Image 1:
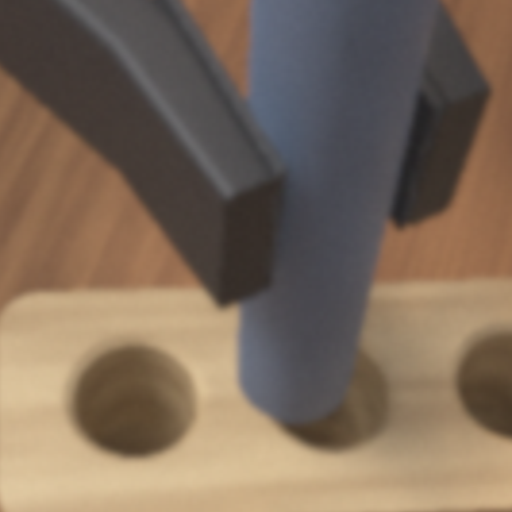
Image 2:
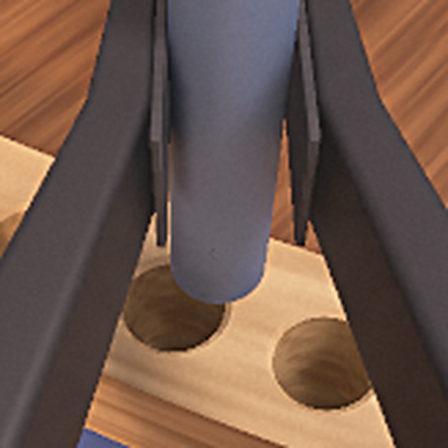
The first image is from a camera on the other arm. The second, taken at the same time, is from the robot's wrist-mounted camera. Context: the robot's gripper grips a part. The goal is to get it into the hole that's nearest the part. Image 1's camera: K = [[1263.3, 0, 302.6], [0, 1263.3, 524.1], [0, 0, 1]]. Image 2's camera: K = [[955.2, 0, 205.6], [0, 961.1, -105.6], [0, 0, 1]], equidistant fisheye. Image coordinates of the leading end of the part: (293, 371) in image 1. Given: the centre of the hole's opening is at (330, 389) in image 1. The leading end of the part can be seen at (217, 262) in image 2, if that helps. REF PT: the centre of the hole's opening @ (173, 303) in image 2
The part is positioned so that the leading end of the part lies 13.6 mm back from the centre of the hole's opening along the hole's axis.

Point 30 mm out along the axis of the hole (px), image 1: (357, 287)
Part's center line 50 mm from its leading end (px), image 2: (230, 57)
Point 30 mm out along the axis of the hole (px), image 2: (168, 207)
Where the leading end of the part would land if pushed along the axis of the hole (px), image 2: (216, 302)
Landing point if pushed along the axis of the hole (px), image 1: (285, 411)

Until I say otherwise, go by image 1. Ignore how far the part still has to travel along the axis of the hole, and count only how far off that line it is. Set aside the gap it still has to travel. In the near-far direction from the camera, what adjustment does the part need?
Move it farther from the camera.

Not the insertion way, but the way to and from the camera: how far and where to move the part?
5 mm farther from the camera

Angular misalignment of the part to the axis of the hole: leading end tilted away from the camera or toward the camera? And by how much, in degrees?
0°

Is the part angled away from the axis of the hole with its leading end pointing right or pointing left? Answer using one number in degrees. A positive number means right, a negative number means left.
2
